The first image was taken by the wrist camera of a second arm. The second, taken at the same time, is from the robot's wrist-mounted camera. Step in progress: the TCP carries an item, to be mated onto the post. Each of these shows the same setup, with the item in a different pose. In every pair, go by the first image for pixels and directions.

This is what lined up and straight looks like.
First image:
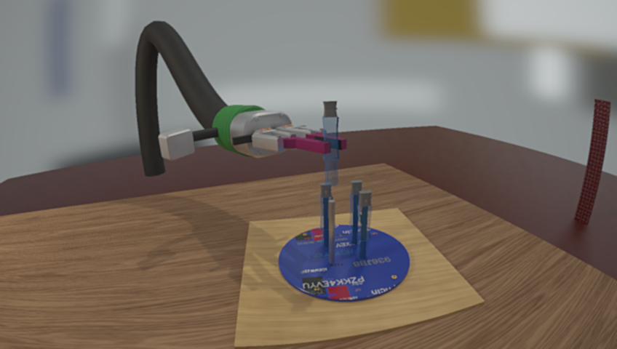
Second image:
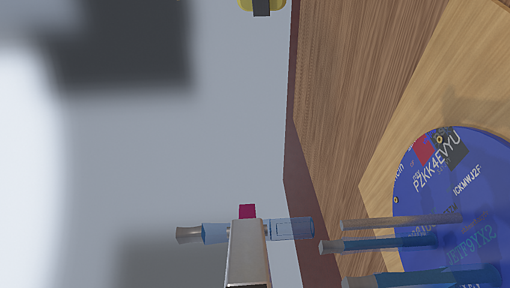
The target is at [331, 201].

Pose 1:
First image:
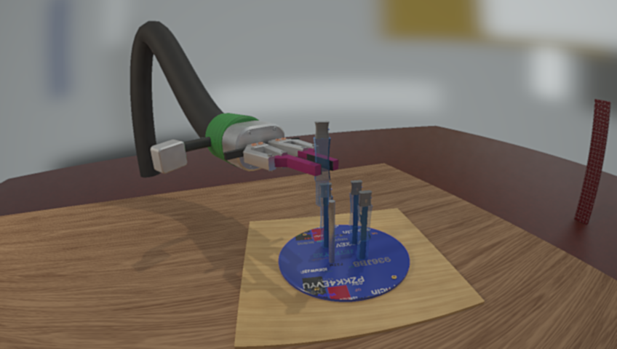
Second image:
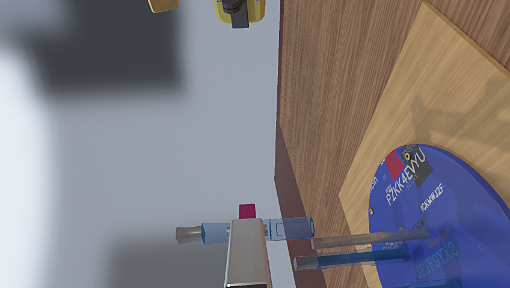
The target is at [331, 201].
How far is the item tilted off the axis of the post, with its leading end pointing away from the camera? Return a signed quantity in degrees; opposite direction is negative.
+1.6

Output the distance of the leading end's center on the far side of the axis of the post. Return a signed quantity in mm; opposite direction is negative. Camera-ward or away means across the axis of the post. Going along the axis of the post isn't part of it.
-7.6

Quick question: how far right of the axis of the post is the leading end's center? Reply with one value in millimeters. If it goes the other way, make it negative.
-8.8
